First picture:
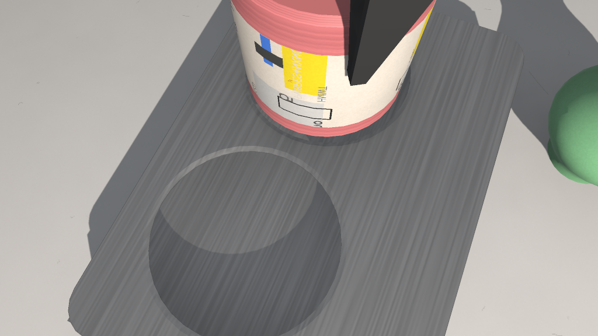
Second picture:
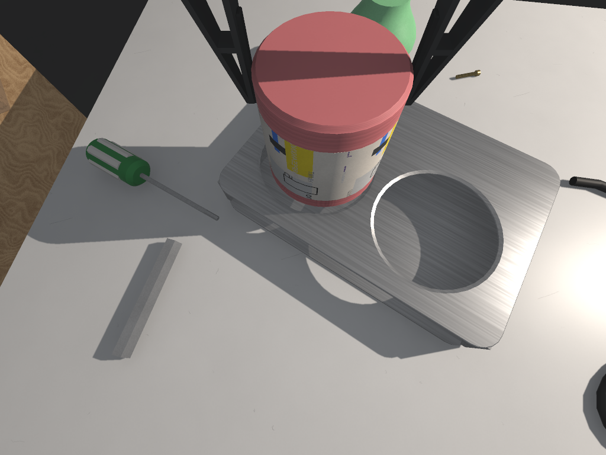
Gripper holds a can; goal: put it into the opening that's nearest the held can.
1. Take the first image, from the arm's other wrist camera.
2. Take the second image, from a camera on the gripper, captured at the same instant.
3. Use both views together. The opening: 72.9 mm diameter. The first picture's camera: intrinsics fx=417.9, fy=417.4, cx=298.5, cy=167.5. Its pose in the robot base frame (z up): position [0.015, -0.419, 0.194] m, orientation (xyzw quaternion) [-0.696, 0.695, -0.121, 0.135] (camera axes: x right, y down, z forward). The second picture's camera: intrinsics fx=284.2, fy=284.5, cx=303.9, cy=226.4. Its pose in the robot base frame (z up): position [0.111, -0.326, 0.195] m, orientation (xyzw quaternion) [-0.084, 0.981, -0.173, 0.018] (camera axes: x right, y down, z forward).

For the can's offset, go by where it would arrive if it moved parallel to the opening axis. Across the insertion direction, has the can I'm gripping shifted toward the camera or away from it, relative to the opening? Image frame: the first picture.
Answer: It has shifted toward the camera.
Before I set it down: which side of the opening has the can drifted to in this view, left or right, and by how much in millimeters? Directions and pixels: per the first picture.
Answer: Left, 1.4 millimeters
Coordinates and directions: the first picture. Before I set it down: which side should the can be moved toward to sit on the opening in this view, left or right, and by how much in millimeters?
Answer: Right, 1.4 millimeters
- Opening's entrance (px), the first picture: x=327, y=66
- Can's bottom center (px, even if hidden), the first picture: x=324, y=68
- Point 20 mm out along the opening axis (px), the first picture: x=329, y=37
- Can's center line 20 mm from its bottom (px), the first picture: x=326, y=38
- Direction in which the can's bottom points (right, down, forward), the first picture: [0.01, 0.35, 0.94]
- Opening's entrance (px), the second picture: x=316, y=160
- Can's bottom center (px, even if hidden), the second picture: x=322, y=160
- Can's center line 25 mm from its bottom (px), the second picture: x=325, y=134
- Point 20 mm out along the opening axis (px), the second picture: x=317, y=141
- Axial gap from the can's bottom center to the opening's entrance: 0.0042 m
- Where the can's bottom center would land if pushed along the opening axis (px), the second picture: x=322, y=164
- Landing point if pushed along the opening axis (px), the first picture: x=323, y=74
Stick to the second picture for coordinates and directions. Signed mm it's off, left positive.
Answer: -3.9 mm
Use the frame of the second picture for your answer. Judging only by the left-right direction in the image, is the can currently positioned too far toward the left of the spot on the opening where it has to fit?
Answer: No
